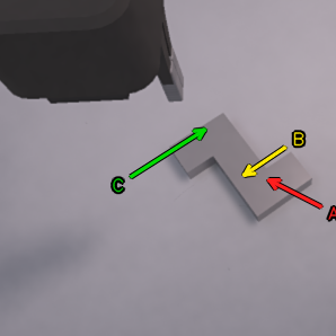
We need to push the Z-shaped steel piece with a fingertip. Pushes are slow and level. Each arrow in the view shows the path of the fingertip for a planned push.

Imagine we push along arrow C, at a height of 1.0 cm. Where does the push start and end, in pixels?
From (131, 176) to (204, 129)

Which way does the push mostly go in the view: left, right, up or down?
right

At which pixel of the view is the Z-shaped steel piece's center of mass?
(240, 165)

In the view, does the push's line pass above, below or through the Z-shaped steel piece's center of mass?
Above it

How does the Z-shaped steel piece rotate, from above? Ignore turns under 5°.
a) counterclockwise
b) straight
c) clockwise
c
